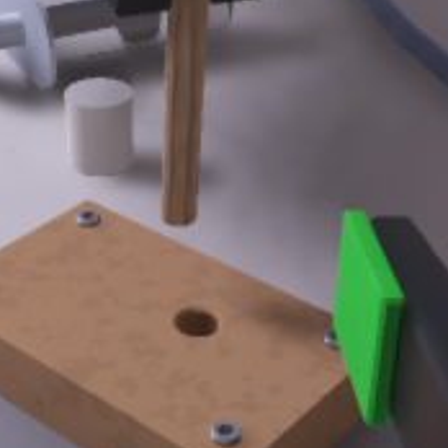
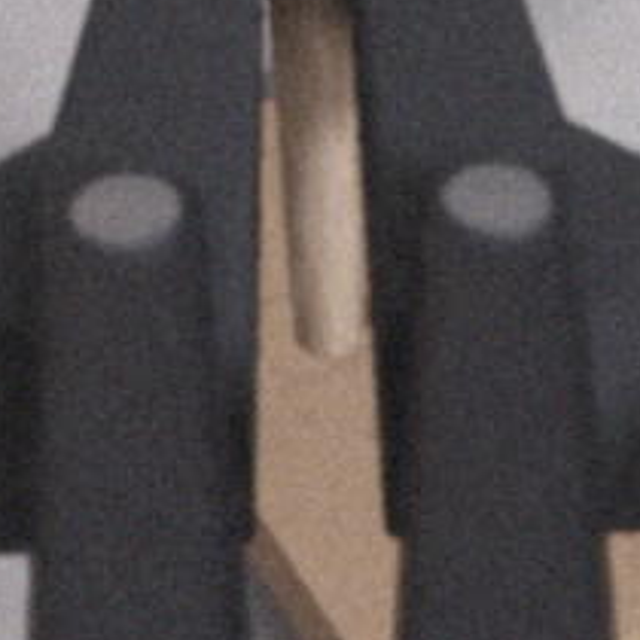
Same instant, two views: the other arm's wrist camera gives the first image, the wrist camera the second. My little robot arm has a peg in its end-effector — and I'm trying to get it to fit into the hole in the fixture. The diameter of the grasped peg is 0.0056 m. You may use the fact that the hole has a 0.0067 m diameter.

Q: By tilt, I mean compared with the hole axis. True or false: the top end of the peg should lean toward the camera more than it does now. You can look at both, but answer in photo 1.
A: False
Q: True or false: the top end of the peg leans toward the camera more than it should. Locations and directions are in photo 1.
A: True
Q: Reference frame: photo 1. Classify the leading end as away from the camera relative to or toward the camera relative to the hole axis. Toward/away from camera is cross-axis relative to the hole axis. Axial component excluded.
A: Away
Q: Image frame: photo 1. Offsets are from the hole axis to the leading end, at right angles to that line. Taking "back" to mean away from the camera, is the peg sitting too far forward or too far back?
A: too far back
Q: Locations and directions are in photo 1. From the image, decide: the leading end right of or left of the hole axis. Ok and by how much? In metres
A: 0.0034 m left
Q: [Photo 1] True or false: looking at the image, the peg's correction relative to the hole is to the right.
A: True
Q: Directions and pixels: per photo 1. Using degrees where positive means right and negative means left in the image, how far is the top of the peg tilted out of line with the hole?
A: 2°
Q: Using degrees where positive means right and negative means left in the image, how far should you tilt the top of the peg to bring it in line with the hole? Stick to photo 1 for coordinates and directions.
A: -2°
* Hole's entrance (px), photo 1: (198, 321)
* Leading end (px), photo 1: (178, 217)
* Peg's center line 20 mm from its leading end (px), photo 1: (183, 103)
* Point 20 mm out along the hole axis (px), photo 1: (201, 212)
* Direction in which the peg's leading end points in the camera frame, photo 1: [-0.01, 0.82, 0.58]
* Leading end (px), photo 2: (326, 328)
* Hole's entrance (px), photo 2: (327, 311)
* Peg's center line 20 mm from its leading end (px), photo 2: (317, 170)
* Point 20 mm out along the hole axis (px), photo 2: (324, 177)
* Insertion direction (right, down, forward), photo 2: [0.00, 0.70, 0.72]
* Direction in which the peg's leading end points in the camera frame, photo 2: [0.02, 0.72, 0.69]
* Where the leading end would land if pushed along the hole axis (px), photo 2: (329, 410)
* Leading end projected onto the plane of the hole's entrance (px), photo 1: (177, 285)
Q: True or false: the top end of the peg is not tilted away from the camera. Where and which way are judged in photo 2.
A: False
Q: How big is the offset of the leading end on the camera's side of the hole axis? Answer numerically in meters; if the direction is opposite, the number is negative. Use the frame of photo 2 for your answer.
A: 0.0102
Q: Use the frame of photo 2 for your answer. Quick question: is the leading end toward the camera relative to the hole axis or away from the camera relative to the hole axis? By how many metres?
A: 0.0102 m toward
